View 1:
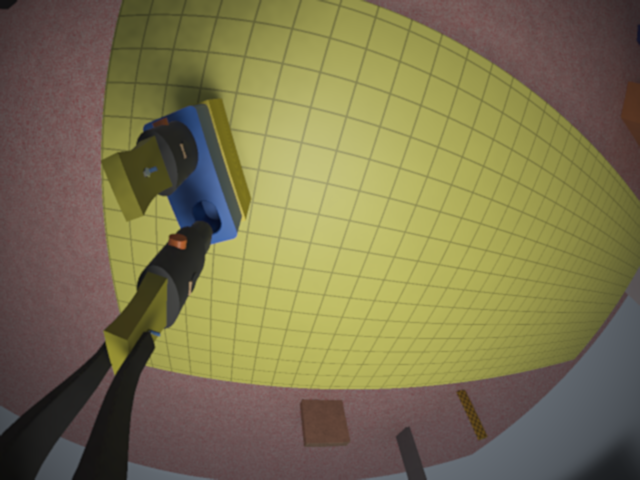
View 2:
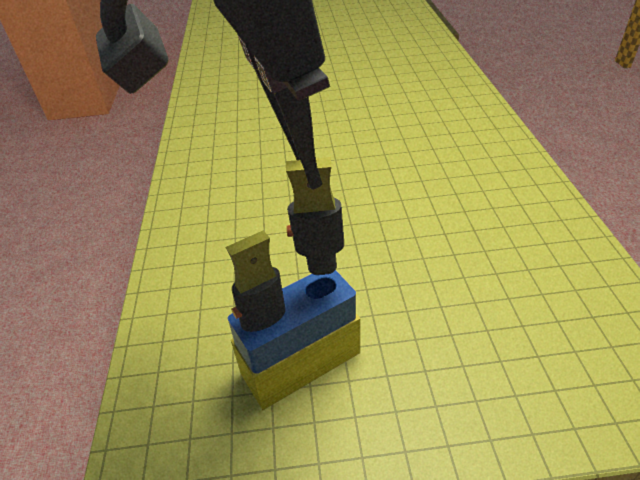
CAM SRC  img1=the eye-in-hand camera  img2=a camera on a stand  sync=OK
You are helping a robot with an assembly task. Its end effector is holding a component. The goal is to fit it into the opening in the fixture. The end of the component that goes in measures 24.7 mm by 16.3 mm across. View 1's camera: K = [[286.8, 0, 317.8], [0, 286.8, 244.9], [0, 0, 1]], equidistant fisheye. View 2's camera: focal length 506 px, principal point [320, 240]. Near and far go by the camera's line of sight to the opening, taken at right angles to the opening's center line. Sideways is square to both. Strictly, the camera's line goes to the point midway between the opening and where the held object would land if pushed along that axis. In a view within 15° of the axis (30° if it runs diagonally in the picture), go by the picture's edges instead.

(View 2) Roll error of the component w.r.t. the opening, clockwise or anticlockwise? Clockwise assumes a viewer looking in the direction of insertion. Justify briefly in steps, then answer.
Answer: Across its leading end, its midline runs from [308, 268] to [336, 266]
Matched to the opening, that would run from [310, 274] to [333, 261]
So it's rolled about 30° clockwise
Final answer: clockwise
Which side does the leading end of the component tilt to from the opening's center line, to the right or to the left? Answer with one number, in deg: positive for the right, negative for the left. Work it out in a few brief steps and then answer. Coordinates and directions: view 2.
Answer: Leading end at [322, 267]
50 mm back along its center line: [317, 227]
If it were straight, that would be at [319, 222]
The difference has a component of 2.4 px to the left
At about 1.3 px/mm, that's 2.4 / 1.3 = 1.8 mm
Its tail end leans asin(1.8 / 50) = 2° that way, so its leading end points to the right
Final answer: 2
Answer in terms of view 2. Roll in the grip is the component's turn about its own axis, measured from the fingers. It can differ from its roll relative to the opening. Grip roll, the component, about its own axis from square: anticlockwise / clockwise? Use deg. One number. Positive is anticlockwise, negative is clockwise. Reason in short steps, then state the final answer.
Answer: Across its leading end, its midline runs from [308, 268] to [336, 266]
Square in the fingers, that would run from [309, 272] to [335, 262]
So it's rolled about 21° clockwise
Final answer: -21
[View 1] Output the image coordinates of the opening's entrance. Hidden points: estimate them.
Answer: [206, 218]
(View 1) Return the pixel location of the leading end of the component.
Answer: [201, 236]
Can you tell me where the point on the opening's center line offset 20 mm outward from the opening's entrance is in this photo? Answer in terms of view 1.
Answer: [200, 230]
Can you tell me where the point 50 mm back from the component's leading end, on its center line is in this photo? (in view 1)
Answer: [173, 275]
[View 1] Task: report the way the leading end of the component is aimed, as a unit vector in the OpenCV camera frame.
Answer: [-0.04, -0.45, 0.89]
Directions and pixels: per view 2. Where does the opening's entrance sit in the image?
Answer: [320, 287]
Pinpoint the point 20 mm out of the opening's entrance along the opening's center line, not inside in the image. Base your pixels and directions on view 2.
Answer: [319, 271]
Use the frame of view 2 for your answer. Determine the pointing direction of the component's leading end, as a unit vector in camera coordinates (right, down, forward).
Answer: [0.09, 0.66, 0.74]
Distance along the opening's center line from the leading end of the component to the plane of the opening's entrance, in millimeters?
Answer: 23.0 mm
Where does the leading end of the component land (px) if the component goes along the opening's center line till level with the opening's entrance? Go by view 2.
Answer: [323, 285]
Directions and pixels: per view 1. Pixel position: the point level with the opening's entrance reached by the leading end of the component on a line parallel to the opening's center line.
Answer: [208, 222]
